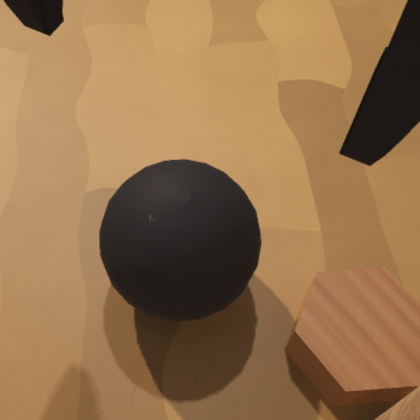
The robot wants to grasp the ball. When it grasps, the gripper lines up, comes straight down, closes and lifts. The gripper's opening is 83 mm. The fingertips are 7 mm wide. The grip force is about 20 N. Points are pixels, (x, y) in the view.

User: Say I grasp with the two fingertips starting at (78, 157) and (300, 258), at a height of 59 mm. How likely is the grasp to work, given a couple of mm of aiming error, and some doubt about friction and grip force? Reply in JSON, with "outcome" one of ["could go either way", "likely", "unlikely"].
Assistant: {"outcome": "unlikely"}
